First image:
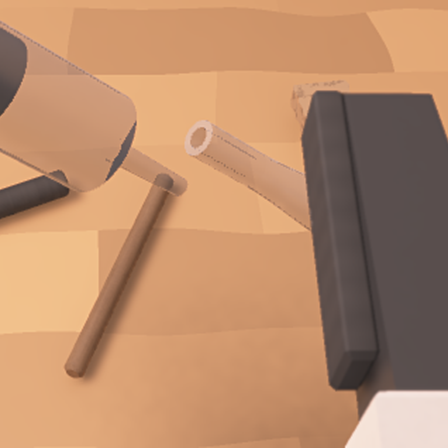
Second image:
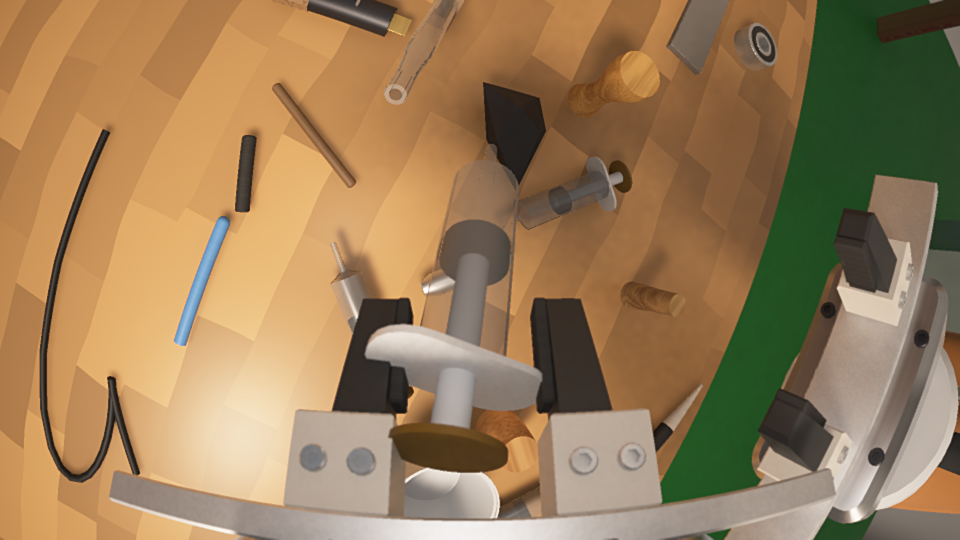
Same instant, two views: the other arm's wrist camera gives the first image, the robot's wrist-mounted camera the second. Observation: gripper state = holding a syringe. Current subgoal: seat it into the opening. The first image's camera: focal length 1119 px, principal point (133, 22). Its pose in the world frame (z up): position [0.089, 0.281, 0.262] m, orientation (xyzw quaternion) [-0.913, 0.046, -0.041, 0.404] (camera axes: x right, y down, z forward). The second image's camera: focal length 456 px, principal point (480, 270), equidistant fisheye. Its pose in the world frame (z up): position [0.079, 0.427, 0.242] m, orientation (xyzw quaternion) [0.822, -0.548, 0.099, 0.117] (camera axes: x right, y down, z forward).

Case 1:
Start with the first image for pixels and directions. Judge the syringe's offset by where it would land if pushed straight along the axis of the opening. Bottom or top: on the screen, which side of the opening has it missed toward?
bottom
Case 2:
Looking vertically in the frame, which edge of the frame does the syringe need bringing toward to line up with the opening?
The top edge
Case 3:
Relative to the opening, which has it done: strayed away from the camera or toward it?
toward
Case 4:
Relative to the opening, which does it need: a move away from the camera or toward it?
away
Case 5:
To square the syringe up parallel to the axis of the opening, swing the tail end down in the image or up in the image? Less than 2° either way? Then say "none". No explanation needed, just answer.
none
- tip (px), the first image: (180, 187)
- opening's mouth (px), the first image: (198, 137)
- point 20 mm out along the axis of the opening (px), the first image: (127, 96)
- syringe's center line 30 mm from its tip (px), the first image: (44, 111)
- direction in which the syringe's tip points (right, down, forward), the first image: [0.72, 0.46, 0.52]
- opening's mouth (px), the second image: (395, 94)
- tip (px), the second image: (491, 148)
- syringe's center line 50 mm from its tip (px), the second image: (471, 278)
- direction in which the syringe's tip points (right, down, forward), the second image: [0.10, -0.74, 0.66]
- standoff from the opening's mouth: 23.7 mm
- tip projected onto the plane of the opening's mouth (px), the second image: (496, 109)
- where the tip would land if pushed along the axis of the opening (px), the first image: (273, 237)
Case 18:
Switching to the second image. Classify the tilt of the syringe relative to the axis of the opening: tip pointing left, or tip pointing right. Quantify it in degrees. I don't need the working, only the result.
right, 1°
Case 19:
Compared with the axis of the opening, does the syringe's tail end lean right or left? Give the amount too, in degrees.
left, 1°
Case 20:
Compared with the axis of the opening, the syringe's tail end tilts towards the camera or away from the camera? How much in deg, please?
0°
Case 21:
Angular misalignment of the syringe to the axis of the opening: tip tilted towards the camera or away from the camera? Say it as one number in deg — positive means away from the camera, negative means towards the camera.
0
